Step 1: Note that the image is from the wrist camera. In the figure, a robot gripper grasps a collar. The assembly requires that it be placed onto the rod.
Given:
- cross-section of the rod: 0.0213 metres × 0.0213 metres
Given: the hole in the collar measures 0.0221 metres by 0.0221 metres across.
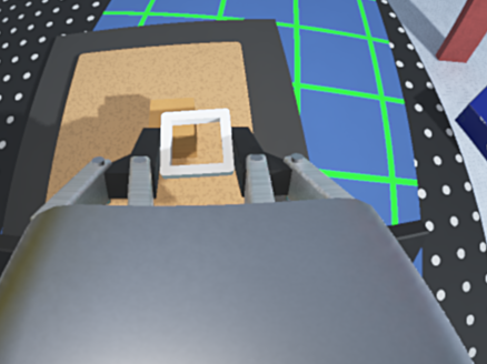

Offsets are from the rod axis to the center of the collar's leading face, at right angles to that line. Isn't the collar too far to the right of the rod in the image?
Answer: Yes

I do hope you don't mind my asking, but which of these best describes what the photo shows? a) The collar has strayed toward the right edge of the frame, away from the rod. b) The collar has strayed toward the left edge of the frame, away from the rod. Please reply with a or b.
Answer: a

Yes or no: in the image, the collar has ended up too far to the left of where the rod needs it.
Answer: No

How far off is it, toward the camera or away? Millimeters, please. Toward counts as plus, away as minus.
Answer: +19 mm

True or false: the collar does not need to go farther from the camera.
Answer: False
